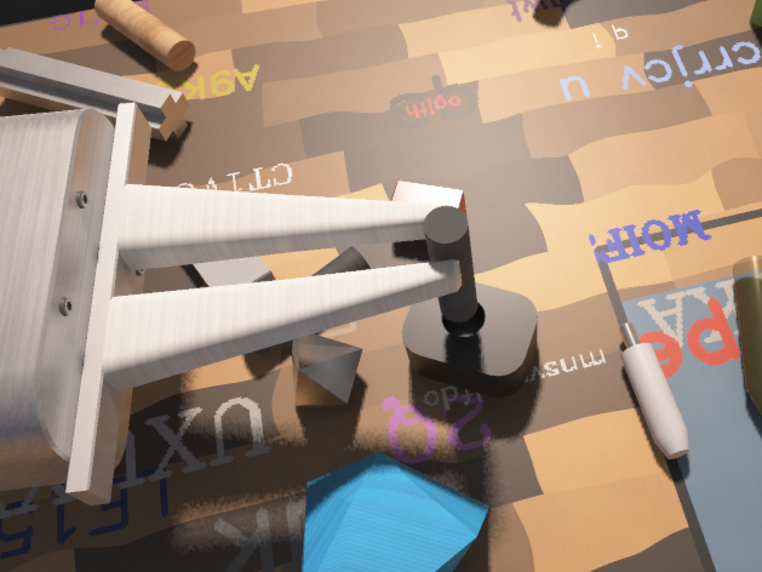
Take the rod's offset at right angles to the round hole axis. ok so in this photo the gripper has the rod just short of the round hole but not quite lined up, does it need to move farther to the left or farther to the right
farther to the right
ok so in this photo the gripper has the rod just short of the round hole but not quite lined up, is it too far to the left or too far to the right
too far to the left
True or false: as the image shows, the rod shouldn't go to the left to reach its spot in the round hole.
True
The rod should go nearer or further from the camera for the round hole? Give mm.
Further, 1 mm.
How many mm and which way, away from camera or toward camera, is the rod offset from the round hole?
1 mm toward the camera.
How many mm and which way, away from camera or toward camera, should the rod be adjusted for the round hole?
1 mm away from the camera.
